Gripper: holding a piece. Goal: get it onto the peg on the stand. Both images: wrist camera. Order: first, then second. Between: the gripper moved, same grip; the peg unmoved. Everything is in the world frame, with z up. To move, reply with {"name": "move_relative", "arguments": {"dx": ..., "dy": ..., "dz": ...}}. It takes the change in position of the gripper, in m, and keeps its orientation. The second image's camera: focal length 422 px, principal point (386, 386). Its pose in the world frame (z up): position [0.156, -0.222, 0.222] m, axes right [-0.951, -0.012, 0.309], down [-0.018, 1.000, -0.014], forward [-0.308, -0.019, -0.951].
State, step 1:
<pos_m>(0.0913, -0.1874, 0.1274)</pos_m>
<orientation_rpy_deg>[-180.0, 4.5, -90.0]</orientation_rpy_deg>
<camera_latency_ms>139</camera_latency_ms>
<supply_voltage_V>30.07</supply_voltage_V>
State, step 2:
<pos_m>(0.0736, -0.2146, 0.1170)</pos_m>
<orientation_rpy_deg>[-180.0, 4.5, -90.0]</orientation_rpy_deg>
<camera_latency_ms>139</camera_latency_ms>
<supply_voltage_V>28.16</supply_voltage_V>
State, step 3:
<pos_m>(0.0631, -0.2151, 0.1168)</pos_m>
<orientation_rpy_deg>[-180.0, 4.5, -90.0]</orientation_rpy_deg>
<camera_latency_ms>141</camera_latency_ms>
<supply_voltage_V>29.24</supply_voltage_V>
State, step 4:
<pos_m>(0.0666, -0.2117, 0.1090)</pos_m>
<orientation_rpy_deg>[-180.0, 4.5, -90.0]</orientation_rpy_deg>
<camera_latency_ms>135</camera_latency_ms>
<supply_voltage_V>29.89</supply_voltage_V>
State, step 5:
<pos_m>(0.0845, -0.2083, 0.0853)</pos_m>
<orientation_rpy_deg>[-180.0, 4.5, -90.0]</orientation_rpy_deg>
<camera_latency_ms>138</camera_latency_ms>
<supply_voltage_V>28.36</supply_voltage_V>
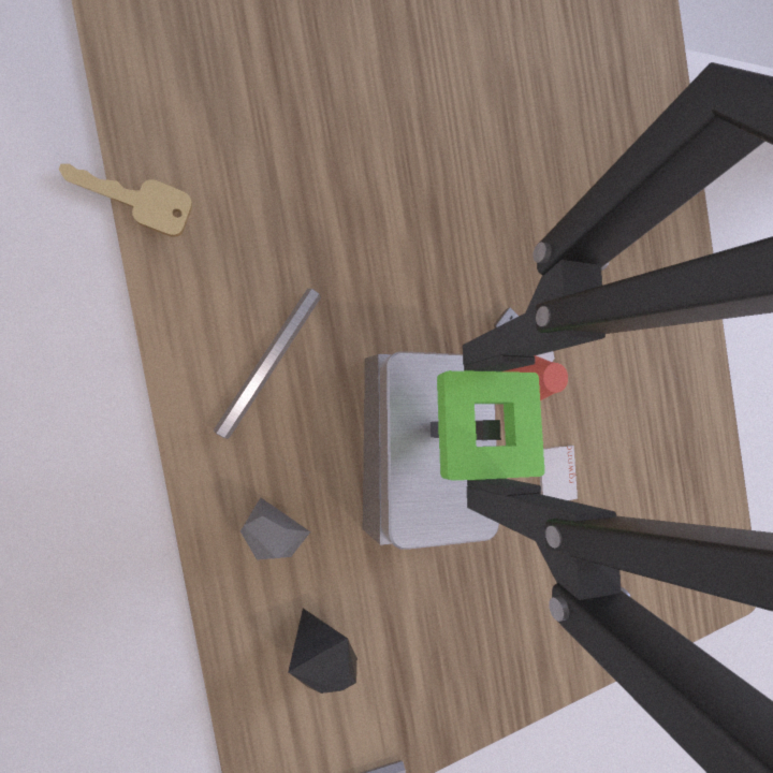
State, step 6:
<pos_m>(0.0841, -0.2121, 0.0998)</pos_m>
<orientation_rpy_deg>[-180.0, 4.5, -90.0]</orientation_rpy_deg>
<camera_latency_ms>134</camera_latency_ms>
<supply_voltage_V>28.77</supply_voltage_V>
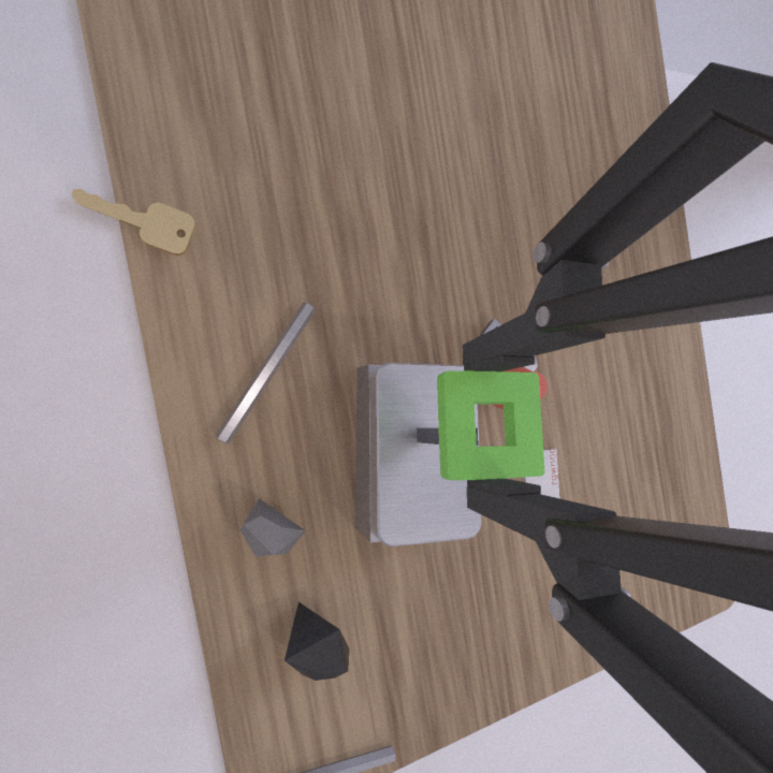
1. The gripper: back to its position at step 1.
{"name": "move_relative", "arguments": {"dx": 0.0072, "dy": 0.0247, "dz": 0.0276}}

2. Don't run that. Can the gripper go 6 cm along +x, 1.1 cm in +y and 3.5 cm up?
{"name": "move_relative", "arguments": {"dx": 0.0600, "dy": 0.0110, "dz": 0.0350}}
